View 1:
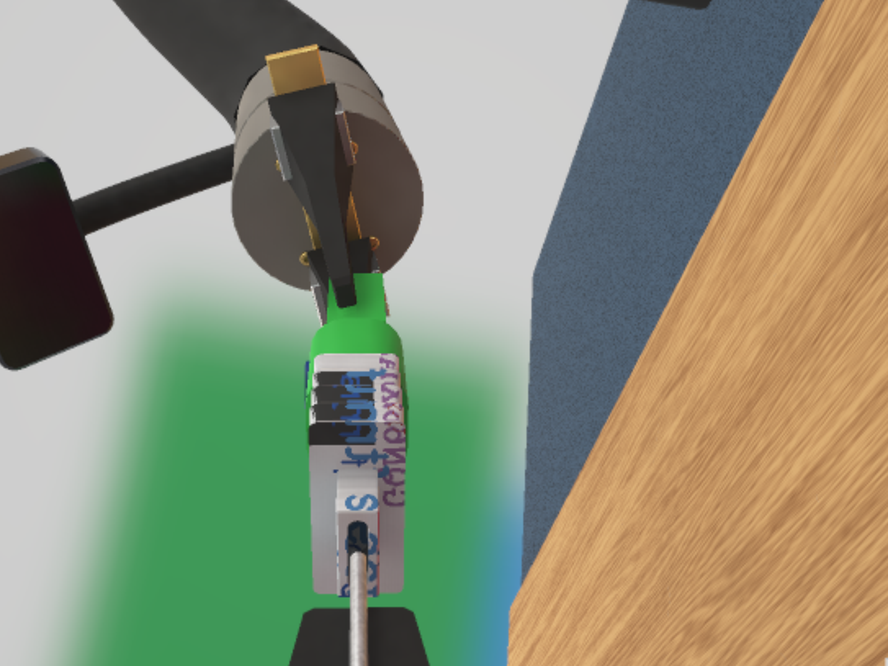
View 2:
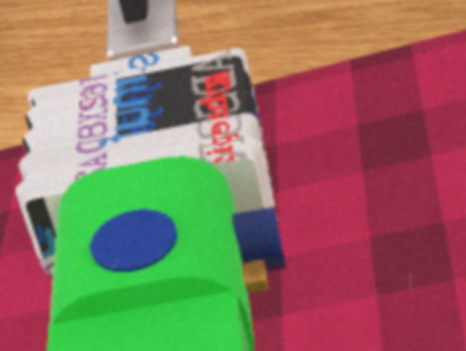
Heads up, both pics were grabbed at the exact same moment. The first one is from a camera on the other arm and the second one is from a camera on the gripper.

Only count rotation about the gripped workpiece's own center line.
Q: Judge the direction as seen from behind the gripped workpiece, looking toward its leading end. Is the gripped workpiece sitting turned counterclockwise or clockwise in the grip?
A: counterclockwise
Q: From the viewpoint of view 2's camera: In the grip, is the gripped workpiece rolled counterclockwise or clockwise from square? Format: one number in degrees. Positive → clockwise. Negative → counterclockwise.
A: -12
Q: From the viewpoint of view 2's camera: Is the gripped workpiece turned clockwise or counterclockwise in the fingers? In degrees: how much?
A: counterclockwise, 12°
